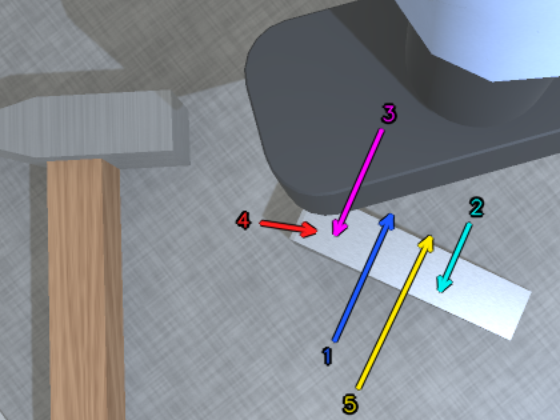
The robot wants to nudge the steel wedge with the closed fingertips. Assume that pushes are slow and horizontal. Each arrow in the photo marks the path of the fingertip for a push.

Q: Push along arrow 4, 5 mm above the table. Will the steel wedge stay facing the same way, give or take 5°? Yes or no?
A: Yes
